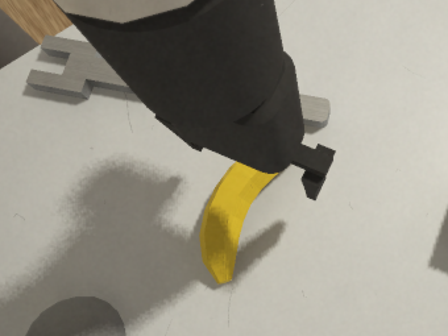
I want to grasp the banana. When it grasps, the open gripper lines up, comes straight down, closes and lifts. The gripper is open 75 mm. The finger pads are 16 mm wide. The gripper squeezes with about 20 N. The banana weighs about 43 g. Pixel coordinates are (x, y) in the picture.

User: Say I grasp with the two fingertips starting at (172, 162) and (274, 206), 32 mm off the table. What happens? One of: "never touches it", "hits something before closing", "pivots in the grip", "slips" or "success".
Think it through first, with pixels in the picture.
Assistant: Way in: clear.
Between the pads: nothing. They close 7 mm short of it.
Answer: never touches it
